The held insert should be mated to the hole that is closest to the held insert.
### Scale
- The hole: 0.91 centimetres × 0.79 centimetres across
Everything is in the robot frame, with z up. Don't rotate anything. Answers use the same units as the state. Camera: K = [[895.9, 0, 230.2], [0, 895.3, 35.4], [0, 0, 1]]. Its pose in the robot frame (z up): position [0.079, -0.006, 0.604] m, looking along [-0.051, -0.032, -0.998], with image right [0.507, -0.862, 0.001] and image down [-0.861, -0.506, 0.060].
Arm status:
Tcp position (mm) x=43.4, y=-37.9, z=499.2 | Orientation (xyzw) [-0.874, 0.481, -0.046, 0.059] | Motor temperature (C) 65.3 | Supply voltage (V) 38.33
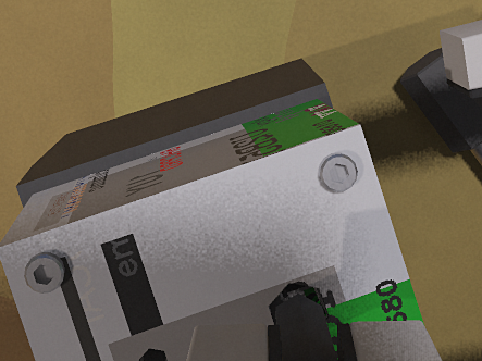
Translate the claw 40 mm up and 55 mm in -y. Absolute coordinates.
x=43.4, y=-92.9, z=539.2
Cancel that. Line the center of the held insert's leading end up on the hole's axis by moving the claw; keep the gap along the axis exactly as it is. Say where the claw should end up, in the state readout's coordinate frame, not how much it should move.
x=43.9, y=-37.9, z=499.2
